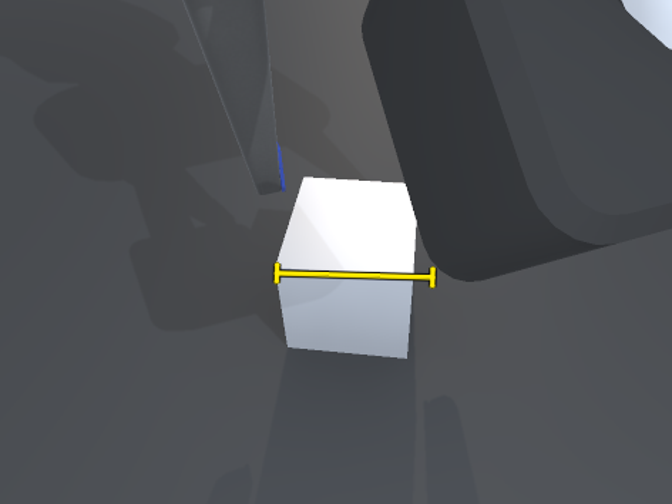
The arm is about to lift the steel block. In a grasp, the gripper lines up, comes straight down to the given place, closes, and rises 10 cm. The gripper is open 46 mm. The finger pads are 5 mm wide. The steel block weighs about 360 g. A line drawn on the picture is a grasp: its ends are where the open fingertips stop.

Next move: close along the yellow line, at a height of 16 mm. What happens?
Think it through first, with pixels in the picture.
Open fingertips: (276, 273) and (432, 277)
Way in: clear.
The fingers overlap it by 18 mm from their tips.
Width at the pads: 34 mm
Once gripped, the pads press on it head-on.
Weight: about 360 g
Center of mass: (353, 264), 3 mm horizontally from the middle of where it's gripped
The pads can hold that.
Answer: It's held firmly, and lifts cleanly.
